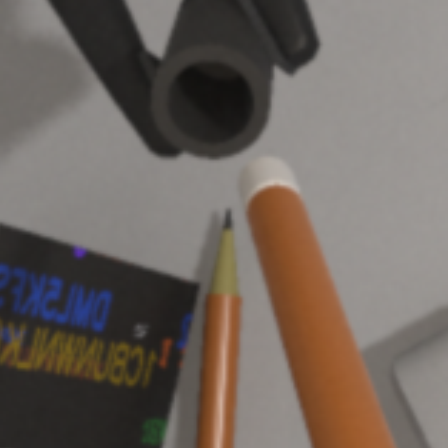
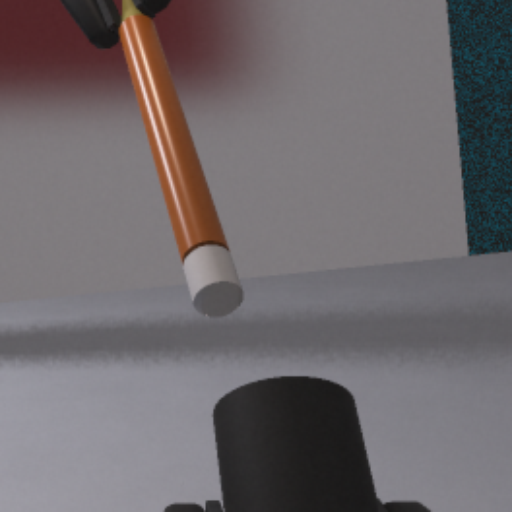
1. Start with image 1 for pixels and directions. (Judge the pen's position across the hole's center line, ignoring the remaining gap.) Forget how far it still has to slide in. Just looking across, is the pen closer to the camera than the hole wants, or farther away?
farther away

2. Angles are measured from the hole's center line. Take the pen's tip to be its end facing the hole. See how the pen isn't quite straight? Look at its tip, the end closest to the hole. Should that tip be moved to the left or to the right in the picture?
Right

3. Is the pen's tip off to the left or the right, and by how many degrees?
The left, 11°

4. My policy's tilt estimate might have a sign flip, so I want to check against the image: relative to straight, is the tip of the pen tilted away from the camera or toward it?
The tip is tilted toward the camera.

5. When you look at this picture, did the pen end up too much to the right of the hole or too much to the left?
right

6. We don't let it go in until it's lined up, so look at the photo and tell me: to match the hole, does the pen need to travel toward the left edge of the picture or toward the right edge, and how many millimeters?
Toward the left edge, 9.5 mm

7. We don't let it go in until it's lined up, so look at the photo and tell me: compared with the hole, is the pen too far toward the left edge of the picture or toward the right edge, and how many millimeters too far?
Toward the right edge, 9.5 mm
